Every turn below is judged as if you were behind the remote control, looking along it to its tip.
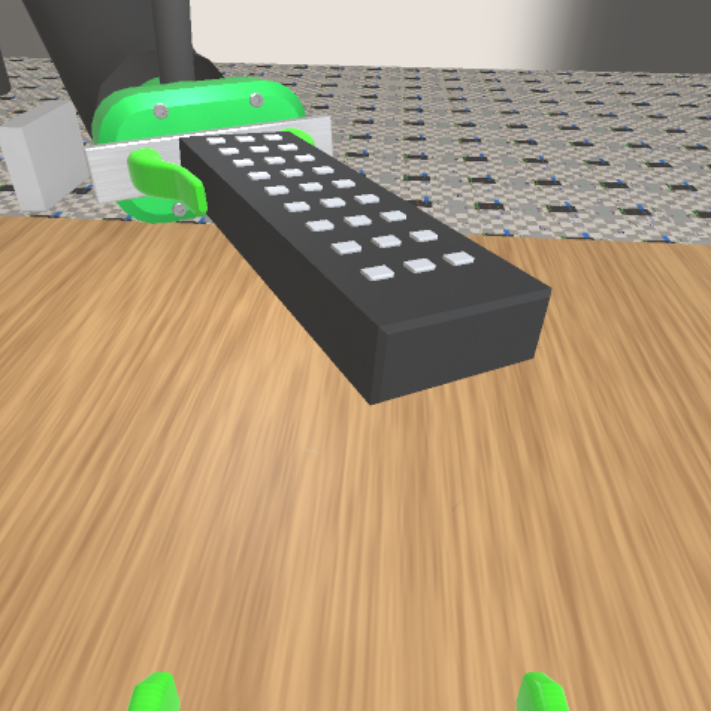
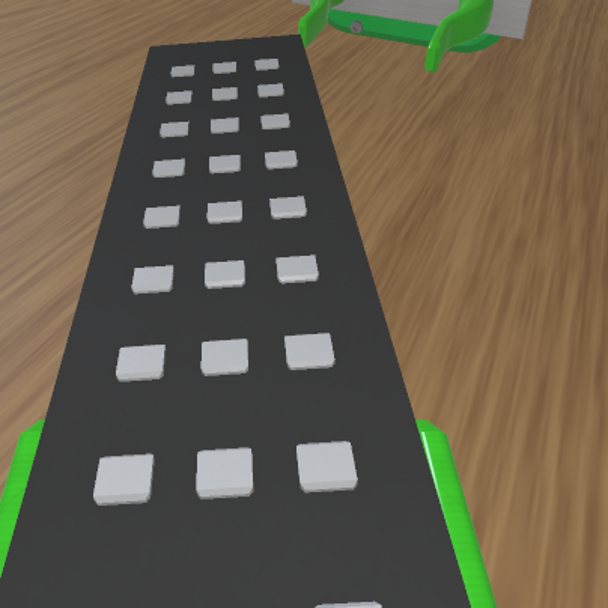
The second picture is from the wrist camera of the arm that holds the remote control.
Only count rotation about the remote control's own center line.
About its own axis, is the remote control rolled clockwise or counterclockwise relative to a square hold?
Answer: counterclockwise

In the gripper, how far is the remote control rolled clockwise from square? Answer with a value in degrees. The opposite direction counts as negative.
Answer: -4.8
